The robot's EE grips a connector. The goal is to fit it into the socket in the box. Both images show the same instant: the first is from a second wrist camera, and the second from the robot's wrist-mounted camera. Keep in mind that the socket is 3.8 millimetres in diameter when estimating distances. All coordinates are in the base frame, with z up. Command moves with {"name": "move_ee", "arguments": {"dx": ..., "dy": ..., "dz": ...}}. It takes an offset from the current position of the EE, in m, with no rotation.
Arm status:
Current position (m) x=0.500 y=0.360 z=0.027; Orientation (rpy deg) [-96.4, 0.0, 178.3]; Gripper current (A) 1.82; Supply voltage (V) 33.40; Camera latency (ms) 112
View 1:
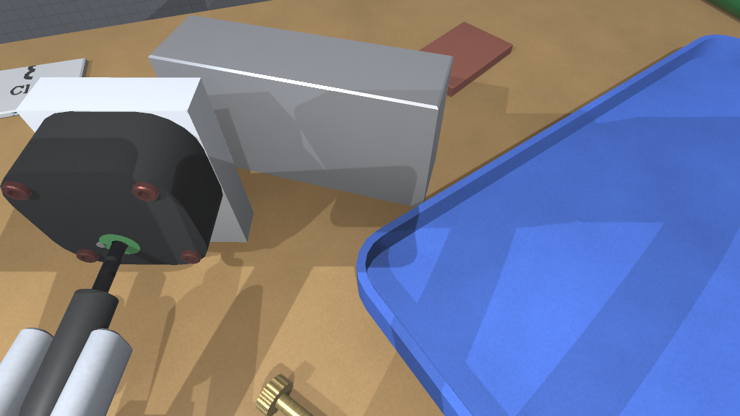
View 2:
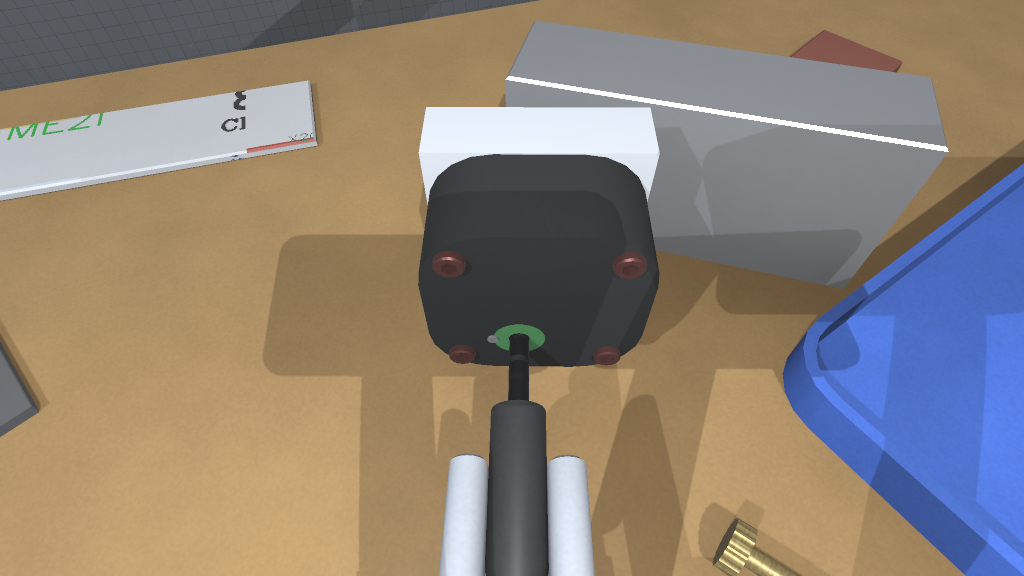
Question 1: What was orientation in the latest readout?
[-96.4, 0.0, 178.3]
